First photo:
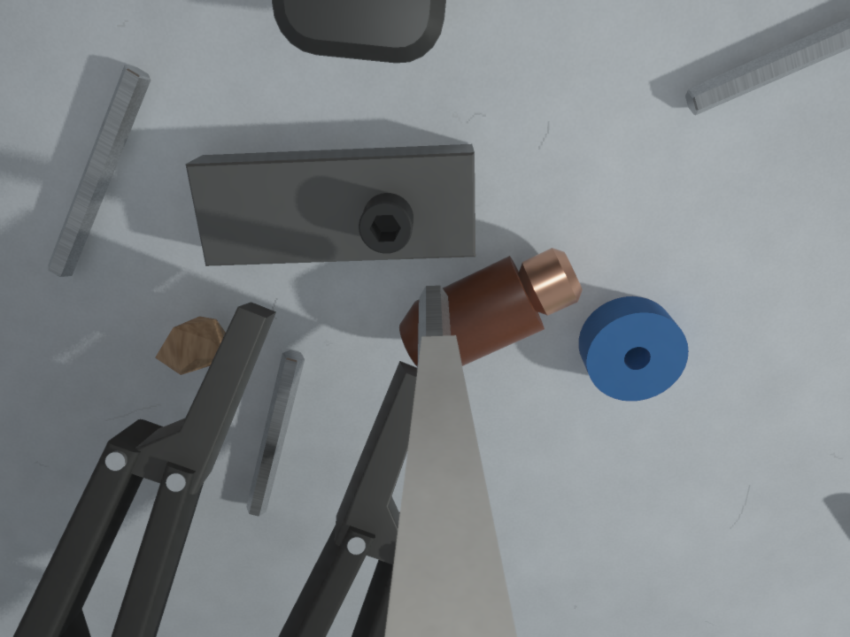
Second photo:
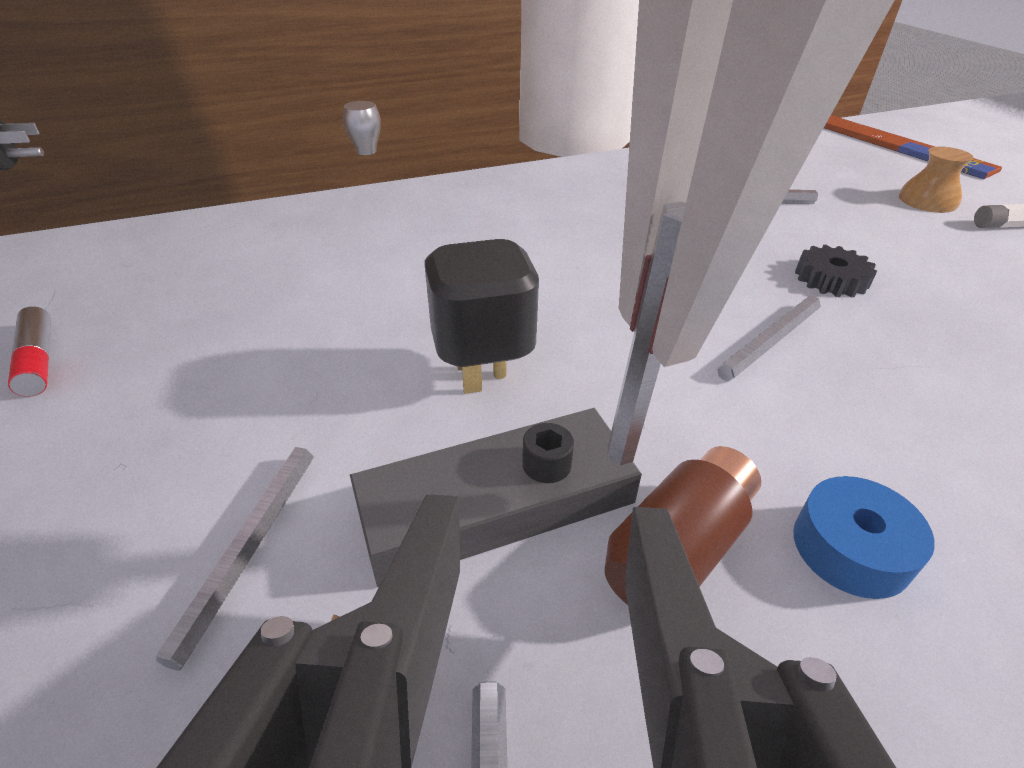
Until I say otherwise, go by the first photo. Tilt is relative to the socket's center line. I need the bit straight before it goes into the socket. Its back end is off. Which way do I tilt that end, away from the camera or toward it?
Toward the camera.

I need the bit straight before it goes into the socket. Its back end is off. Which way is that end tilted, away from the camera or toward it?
Away from the camera.

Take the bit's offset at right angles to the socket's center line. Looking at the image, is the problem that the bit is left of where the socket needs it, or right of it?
It's right of it.

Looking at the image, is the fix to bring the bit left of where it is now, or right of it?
The fix is to bring it left.

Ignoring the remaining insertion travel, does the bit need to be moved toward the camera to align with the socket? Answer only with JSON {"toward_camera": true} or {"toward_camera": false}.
{"toward_camera": true}

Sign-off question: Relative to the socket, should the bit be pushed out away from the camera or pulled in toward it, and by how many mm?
In toward the camera, 13.9 mm
